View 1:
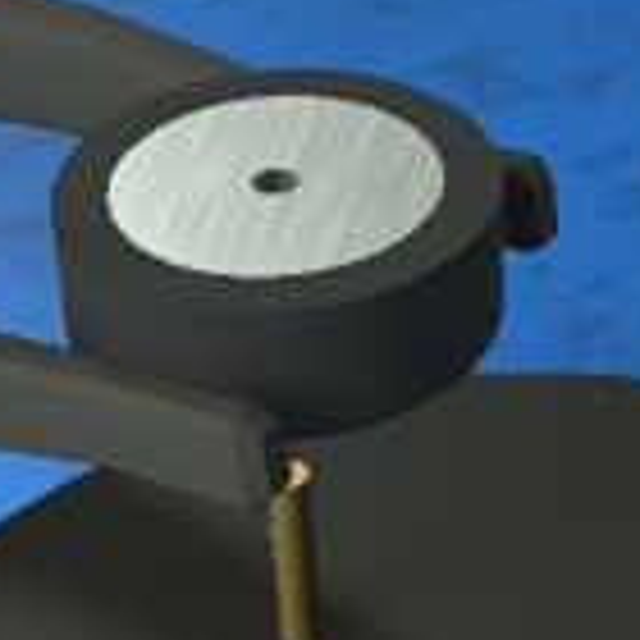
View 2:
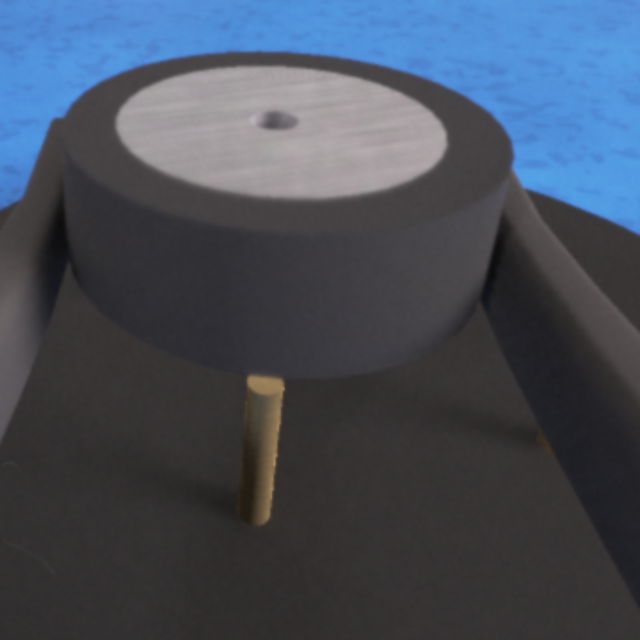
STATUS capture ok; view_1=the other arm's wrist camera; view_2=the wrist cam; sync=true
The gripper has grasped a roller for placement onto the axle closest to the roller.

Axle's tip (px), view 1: [288, 473]
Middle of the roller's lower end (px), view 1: [284, 312]
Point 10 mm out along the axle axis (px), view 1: [282, 395]
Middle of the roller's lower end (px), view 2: [264, 247]
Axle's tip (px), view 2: [265, 382]
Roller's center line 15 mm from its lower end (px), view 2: [274, 120]
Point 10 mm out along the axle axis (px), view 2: [271, 315]
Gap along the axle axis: 19.2 mm
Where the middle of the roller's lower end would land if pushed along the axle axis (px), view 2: [253, 382]
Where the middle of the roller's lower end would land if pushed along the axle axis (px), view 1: [296, 466]
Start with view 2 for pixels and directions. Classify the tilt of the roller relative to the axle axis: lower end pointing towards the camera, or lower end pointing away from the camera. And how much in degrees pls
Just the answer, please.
0°
